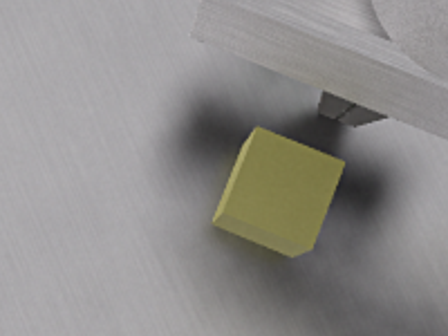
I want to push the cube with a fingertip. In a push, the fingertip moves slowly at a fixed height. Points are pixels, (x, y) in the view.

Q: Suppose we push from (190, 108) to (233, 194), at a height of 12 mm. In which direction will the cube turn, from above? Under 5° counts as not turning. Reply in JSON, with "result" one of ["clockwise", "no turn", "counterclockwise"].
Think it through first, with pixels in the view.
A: In the view, it goes mostly down.
The center of mass is at (275, 194).
The push's line passes left of the center of mass.
Pushing down, left of the center of mass, turns it counterclockwise.
Answer: {"result": "counterclockwise"}
